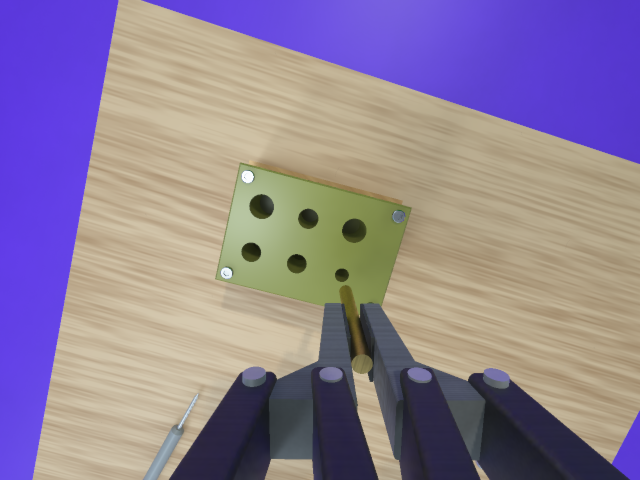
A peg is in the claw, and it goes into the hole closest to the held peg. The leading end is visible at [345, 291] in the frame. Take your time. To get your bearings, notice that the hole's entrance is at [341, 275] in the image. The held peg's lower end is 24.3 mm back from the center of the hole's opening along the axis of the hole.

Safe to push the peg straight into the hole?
Yes. It's lined up and straight, so push it straight in.
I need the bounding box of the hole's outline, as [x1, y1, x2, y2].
[334, 268, 348, 281]
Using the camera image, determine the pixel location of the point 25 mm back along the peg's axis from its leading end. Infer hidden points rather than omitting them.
[350, 314]
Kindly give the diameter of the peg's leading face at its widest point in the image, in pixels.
13
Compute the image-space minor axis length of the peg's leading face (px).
12
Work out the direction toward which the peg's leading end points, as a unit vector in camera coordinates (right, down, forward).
[0.00, -0.17, 0.98]
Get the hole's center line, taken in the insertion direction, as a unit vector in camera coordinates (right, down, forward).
[0.00, -0.17, 0.98]
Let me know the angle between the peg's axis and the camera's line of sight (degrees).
19
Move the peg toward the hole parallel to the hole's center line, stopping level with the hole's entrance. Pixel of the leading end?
[341, 275]
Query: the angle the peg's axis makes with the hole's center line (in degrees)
0
